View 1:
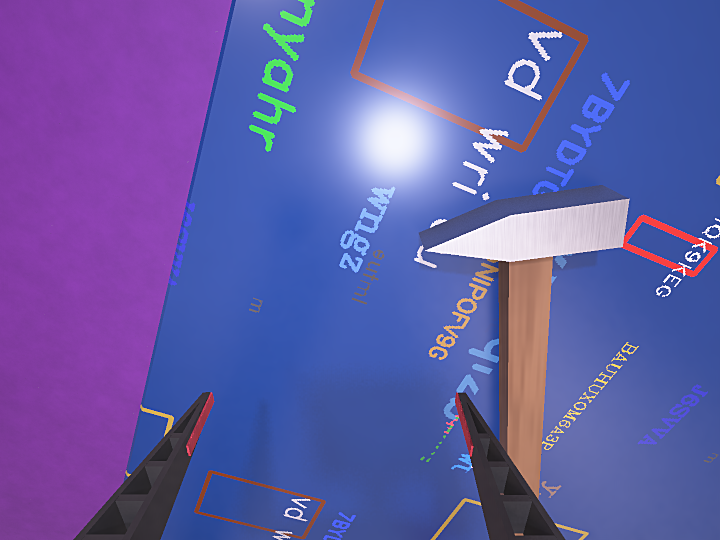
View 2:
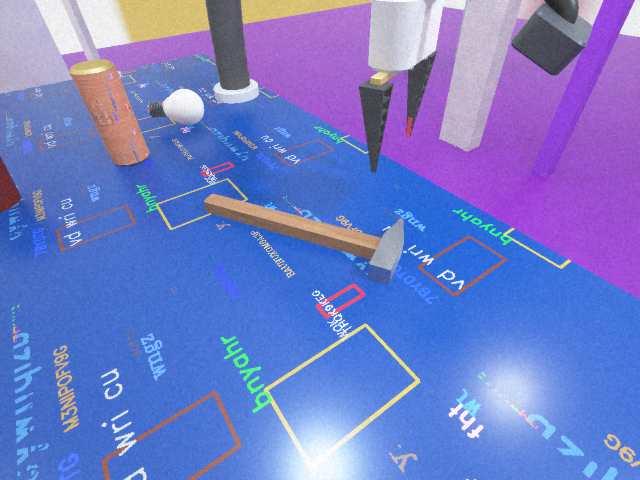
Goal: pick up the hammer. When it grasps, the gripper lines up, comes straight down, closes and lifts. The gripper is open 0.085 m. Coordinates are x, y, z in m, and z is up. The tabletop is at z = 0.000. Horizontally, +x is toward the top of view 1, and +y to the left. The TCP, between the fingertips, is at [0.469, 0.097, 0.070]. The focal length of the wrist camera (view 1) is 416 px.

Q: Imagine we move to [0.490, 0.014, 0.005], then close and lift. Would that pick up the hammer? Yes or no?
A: Yes

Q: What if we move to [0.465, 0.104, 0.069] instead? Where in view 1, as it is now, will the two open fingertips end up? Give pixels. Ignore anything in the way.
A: [197, 404] and [435, 404]

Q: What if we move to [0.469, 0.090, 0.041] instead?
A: [254, 346] and [459, 346]

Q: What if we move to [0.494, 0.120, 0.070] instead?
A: [133, 337] and [394, 337]

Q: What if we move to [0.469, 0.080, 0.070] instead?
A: [263, 397] and [505, 397]
